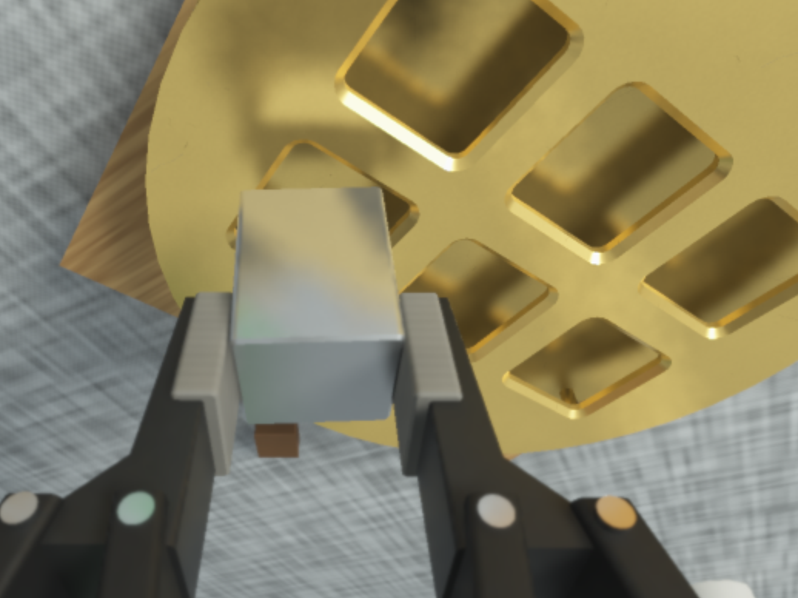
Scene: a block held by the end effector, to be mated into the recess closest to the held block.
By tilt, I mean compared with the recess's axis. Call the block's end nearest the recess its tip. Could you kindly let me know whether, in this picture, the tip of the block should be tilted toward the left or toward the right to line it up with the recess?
The tip should be tilted toward the right.
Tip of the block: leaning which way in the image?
Left
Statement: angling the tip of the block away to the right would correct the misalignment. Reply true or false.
true
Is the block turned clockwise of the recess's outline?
No.
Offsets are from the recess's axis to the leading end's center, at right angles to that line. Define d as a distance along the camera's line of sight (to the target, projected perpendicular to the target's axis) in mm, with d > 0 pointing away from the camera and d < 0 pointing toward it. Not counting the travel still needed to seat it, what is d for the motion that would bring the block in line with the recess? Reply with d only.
6.2
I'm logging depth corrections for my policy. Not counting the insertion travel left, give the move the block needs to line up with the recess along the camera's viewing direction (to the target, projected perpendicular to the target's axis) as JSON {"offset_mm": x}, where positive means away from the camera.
{"offset_mm": 6.2}
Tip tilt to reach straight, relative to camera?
7° away from the camera.
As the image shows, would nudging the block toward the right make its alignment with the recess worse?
No
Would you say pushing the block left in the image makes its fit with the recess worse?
Yes
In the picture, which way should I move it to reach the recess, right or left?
right
